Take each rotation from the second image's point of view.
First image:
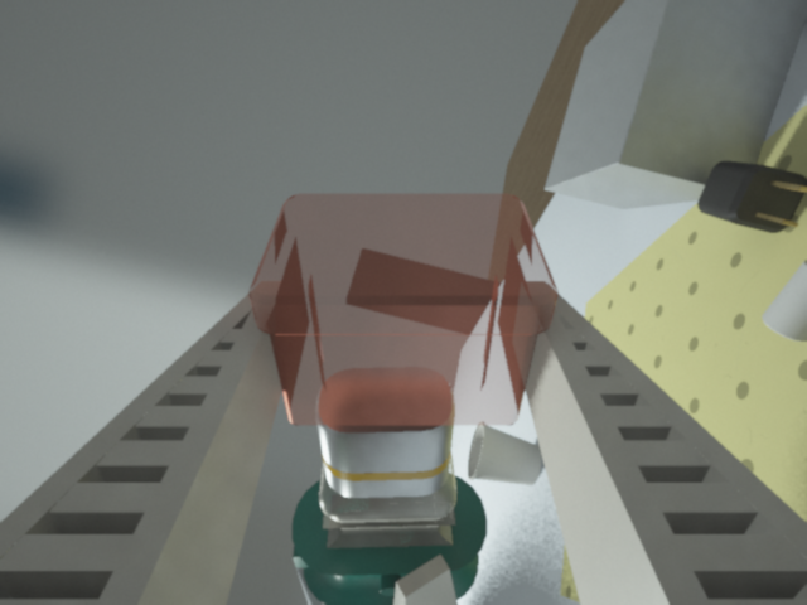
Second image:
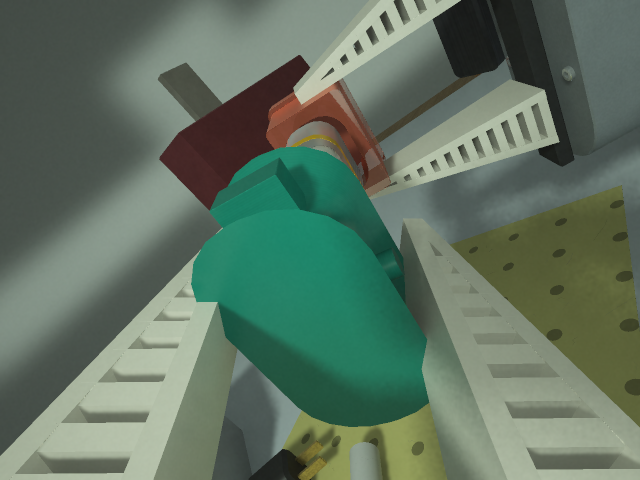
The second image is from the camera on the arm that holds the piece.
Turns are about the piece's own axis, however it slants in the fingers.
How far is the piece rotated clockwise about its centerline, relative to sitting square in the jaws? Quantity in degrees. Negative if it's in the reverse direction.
-28.9
